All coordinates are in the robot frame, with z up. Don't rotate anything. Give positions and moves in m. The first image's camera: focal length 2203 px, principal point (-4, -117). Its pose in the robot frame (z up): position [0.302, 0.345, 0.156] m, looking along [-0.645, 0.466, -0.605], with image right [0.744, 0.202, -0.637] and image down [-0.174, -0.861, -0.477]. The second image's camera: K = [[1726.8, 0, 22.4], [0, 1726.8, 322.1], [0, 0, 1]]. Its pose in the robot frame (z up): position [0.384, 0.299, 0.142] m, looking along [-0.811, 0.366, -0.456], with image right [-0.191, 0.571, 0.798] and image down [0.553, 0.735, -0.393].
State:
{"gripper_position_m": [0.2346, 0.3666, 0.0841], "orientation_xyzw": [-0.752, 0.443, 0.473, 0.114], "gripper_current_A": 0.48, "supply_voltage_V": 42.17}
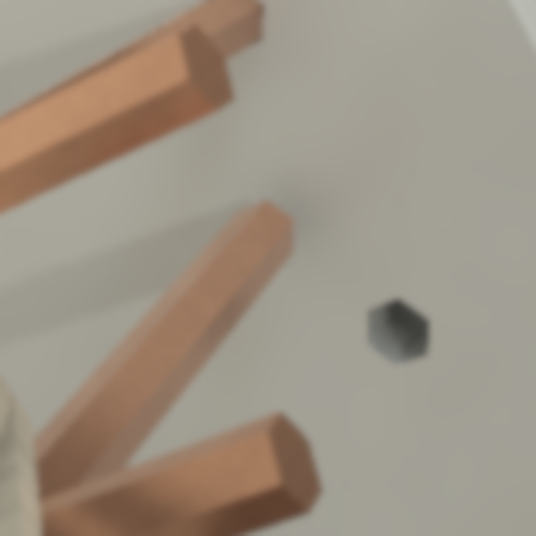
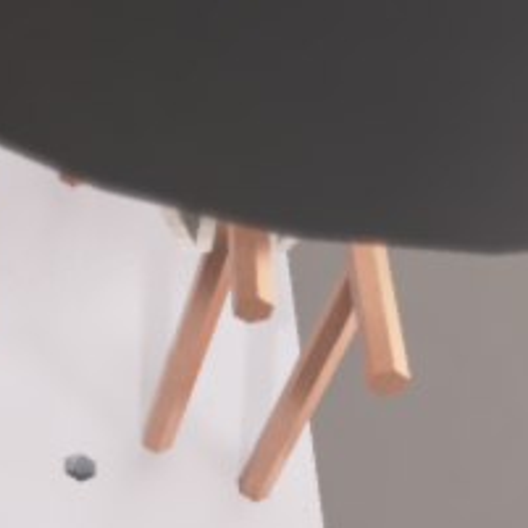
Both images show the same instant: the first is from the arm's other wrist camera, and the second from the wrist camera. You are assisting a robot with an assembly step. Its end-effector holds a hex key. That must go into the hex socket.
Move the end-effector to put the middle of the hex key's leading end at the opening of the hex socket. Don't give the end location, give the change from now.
[0.0051, -0.0039, -0.0071]
